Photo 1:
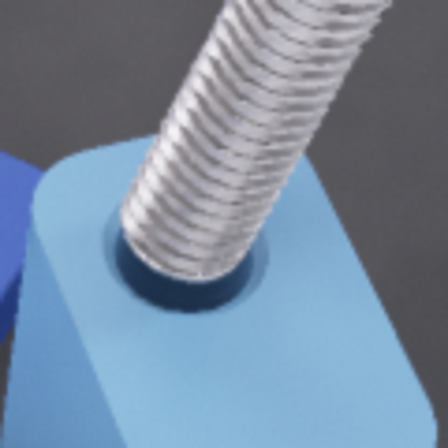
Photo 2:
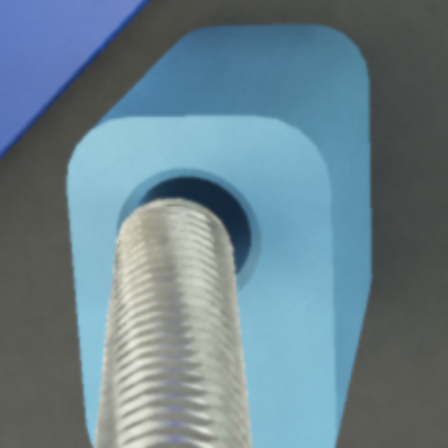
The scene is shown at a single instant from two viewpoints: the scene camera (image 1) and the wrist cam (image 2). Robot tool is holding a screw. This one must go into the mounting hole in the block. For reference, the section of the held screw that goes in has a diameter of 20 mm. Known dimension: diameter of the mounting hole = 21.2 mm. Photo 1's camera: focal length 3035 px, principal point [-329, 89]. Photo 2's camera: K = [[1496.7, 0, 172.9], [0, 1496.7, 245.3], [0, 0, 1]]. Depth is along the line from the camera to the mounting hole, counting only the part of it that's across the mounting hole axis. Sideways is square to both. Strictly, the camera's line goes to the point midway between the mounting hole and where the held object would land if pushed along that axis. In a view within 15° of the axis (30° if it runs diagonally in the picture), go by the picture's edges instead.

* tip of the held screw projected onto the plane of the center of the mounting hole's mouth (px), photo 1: [176, 252]
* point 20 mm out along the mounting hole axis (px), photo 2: [164, 279]
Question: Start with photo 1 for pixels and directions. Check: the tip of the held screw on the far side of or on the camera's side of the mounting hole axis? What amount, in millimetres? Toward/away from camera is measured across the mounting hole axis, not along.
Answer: camera's side, 1.1 mm
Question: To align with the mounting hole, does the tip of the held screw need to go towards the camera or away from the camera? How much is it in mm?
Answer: away, 1.1 mm
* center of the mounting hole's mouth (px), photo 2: [188, 238]
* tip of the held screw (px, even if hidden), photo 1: [180, 231]
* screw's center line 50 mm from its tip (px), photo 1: [295, 22]
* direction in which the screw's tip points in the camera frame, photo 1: [-0.19, 0.61, 0.77]
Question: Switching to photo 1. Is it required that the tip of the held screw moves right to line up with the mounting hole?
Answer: yes
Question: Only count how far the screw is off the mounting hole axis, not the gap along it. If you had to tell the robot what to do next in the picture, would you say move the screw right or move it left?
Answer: I'd say move it right.
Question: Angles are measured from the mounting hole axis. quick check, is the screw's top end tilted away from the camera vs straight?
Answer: yes
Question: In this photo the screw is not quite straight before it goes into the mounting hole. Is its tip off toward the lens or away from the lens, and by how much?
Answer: Toward the lens, 4°
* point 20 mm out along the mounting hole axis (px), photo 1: [201, 170]
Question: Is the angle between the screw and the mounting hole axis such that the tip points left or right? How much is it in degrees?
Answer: left, 11°
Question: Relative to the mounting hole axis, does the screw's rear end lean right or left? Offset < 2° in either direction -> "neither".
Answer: right
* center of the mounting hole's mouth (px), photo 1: [185, 248]
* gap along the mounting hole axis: 5.5 mm
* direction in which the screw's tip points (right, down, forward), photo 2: [0.00, -0.36, 0.93]
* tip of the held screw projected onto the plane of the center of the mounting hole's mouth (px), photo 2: [179, 240]
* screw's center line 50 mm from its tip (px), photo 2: [173, 385]
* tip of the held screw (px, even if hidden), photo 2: [173, 251]
